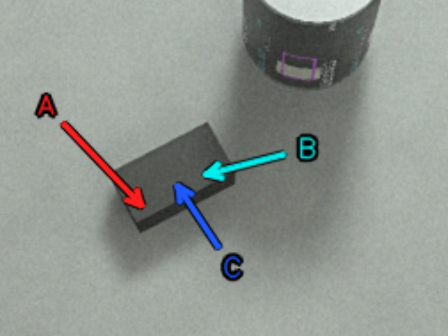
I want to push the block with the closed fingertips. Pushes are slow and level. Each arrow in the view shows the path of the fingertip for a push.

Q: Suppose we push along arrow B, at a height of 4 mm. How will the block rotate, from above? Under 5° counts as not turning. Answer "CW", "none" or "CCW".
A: none

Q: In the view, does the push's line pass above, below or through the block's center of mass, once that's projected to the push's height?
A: Through it

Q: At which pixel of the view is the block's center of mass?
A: [173, 178]

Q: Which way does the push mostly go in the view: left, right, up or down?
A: left

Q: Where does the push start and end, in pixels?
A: From [283, 154] to [206, 174]
